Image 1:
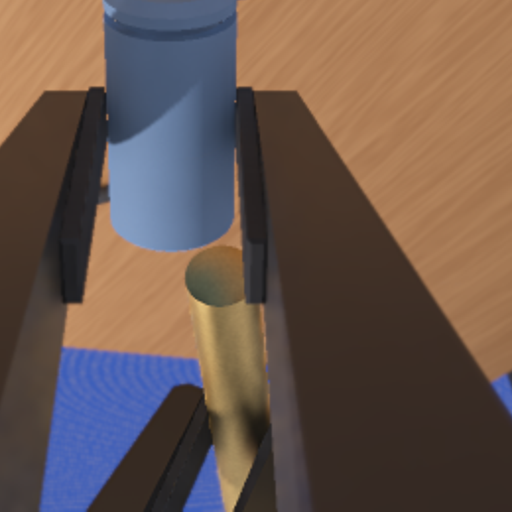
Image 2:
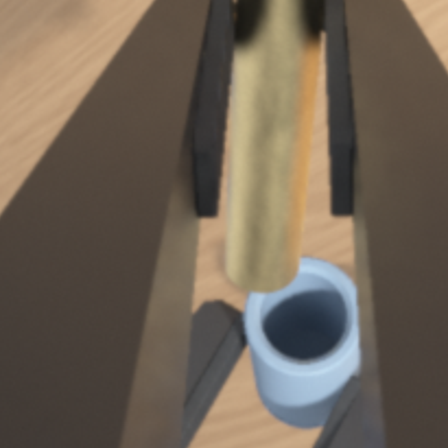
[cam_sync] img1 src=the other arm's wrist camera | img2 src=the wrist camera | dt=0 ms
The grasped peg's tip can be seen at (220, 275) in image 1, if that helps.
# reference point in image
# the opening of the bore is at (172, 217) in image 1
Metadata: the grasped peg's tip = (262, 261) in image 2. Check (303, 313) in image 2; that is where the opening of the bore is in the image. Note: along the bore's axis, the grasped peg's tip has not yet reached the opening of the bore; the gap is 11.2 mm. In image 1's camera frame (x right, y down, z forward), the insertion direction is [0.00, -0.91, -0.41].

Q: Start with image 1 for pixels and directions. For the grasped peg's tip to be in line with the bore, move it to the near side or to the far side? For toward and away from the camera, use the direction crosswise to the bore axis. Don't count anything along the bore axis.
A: near side
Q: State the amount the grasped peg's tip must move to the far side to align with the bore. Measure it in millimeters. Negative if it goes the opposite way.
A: -0.9
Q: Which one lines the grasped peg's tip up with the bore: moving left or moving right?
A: left
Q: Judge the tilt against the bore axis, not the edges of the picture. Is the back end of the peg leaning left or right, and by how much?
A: Right, 5.4°
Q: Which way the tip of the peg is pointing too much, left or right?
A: It points too much to the left.
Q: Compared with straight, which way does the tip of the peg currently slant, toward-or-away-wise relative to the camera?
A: Toward the camera
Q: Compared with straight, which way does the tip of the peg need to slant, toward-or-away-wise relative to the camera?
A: Away from the camera
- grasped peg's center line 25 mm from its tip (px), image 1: (232, 361)
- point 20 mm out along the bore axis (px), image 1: (173, 324)
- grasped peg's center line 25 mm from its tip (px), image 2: (270, 147)
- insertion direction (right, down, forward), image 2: [0.04, 0.55, 0.83]
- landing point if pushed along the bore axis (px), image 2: (265, 285)
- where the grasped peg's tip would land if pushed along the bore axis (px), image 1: (221, 214)
